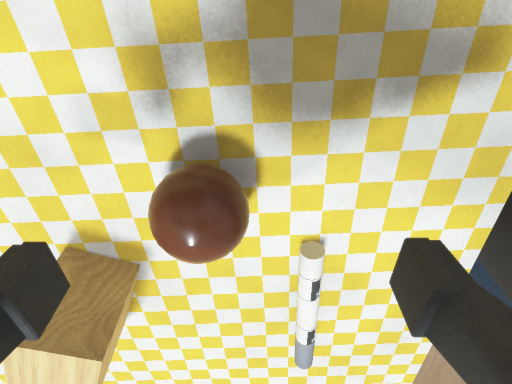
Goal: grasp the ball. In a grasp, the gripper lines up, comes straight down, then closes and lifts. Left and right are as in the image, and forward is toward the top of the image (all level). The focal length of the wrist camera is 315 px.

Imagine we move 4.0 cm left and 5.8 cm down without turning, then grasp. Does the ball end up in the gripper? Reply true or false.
false

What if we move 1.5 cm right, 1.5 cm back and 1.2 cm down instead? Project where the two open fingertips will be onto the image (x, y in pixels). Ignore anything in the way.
(131, 266) and (414, 264)

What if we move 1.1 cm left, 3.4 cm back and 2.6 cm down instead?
(92, 271) and (328, 269)
